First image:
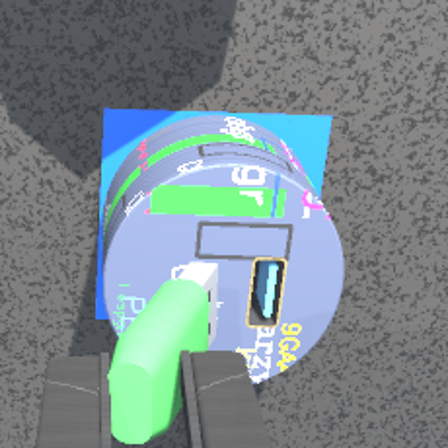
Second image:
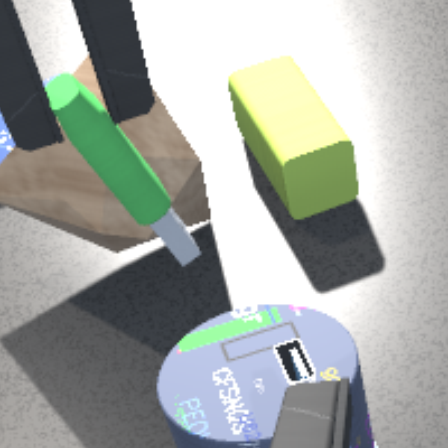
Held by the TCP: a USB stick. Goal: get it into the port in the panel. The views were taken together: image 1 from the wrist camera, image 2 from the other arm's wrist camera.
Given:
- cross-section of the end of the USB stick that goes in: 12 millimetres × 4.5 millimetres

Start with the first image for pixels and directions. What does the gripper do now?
Tilt the USB stick's back end 17.1° to the right and 7.7° further from the camera, pivoting on its tip. Turn it 4.6° clockwise, as seen from its back end. Move the USB stick 10.2 mm to the right and 14.8 mm further from the camera. Then push it straight in.
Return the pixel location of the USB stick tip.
x=203, y=299
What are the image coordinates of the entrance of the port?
x=266, y=293
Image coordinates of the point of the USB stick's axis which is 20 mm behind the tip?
x=169, y=348
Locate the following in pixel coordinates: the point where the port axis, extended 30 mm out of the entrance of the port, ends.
x=290, y=367
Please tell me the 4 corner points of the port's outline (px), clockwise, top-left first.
x=255, y=259, x=285, y=260, x=276, y=326, x=247, y=325
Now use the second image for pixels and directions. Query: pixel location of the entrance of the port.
x=294, y=361
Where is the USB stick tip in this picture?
x=184, y=246
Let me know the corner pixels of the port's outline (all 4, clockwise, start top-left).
x=274, y=347, x=297, y=339, x=314, y=375, x=291, y=383
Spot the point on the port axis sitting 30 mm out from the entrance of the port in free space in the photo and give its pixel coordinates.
x=266, y=246
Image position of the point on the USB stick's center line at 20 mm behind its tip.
x=124, y=171
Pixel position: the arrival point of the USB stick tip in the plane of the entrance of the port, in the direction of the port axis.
x=217, y=352
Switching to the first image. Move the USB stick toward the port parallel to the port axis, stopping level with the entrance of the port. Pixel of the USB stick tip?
x=190, y=235
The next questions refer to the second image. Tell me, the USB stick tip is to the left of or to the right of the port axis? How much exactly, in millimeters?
15.5 mm left
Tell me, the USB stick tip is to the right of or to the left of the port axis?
left
